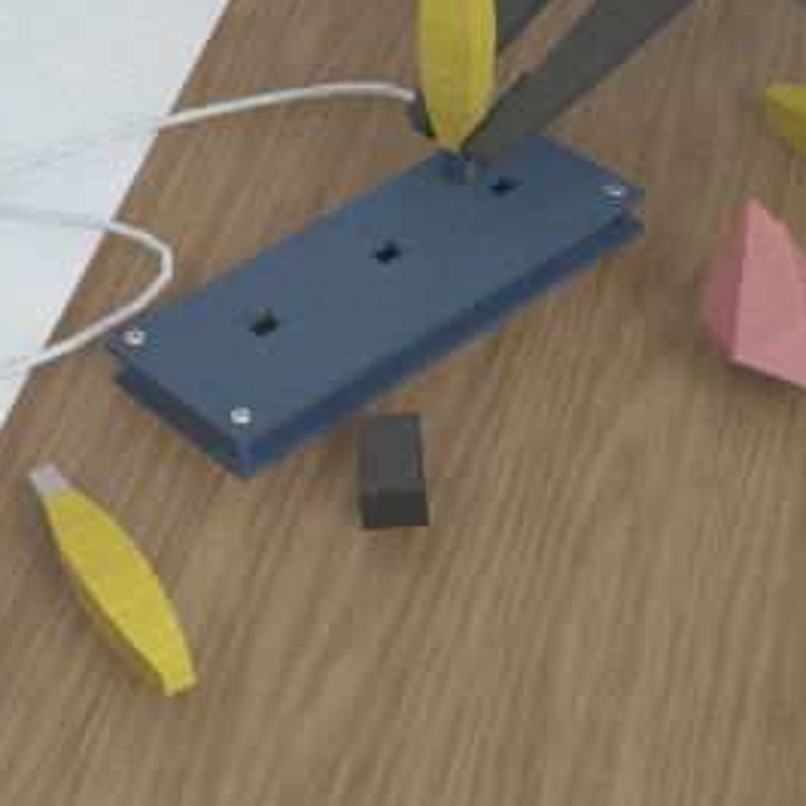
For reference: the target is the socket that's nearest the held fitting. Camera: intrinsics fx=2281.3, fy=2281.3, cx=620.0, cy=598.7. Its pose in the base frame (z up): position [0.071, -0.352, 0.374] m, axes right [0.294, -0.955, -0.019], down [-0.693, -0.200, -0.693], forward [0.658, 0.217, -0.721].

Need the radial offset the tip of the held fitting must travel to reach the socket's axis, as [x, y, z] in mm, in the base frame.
[7.2, -8.6, 0.0]
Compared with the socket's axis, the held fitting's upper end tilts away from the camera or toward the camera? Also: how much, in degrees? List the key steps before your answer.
Lower end at (460, 175)
50 mm back along its center line: (456, 18)
If it were straight, that would be at (445, 7)
The difference has a component of 10.6 px toward the camera
At about 2.2 px/mm, that's 10.6 / 2.2 = 4.8 mm
Its upper end leans asin(4.8 / 50) = 6° that way, so its lower end points away from the camera
Answer: toward, 6°
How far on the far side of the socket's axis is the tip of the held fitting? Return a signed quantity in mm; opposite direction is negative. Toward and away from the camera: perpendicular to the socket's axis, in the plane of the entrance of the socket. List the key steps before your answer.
Lower end at (460, 175), socket at (501, 183)
Gap along the axis ≈ 5.9 mm
Pushed straight in, it lands at (461, 193)
Its miss has a component of 7.6 px toward the camera
Scale that way ≈ 2.24 px/mm
Offset = 7.6 / 2.24 = 3.4 mm
Answer: -3.4
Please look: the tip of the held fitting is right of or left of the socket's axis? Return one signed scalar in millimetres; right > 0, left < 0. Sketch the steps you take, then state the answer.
Lower end at (460, 175), socket at (501, 183)
Gap along the axis ≈ 5.9 mm
Pushed straight in, it lands at (461, 193)
Its miss has a component of 40.2 px left
Scale that way ≈ 3.77 px/mm
Offset = 40.2 / 3.77 = 10.7 mm
Answer: -10.7
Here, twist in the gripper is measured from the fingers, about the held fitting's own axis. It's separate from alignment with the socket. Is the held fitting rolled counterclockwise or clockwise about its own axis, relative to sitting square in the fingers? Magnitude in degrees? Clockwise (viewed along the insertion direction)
Hard to tell from this view: somewhere between 10° clockwise and 39° counterclockwise. I'd look again from closer, or from another side.
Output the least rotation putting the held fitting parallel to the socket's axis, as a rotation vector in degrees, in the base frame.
[-5, 4, 0]
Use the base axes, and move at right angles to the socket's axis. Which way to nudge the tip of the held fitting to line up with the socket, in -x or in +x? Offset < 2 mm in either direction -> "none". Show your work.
Move right ≈ 10.7 mm, along [0.38, -0.93, 0.00]
Move away from the camera ≈ 3.4 mm, along [0.93, 0.38, 0.00]
x: 10.7 × 0.38 + 3.4 × 0.93 = 7.2 mm
Answer: +x
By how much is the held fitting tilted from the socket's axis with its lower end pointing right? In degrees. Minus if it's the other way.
-3
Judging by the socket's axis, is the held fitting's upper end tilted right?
yes
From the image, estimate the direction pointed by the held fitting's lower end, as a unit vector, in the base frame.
[0.07, 0.08, -0.99]
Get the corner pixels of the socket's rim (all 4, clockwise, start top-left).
(481, 183), (501, 171), (521, 183), (500, 195)
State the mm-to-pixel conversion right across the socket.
3.8
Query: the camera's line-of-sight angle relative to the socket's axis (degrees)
54°
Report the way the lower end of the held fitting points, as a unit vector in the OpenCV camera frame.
[-0.04, 0.62, 0.78]
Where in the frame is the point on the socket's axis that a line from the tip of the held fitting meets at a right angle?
(499, 165)
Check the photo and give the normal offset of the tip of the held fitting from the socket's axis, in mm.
11.2 mm
